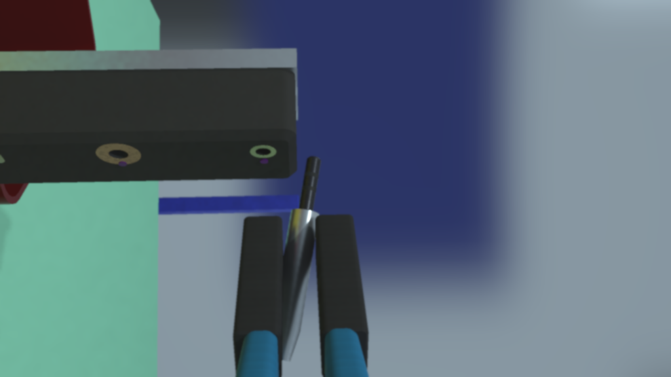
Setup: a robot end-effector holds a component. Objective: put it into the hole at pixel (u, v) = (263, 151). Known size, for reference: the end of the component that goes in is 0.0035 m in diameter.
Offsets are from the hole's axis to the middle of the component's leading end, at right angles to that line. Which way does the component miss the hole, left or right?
right

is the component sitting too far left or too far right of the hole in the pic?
too far right

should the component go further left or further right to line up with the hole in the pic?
further left

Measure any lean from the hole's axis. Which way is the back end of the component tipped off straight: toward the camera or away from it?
The back end is tipped away from the camera.

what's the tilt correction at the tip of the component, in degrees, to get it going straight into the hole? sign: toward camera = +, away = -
-11°

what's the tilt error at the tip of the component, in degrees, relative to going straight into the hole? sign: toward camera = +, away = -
+11°

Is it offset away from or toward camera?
Toward

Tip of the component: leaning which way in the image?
Right
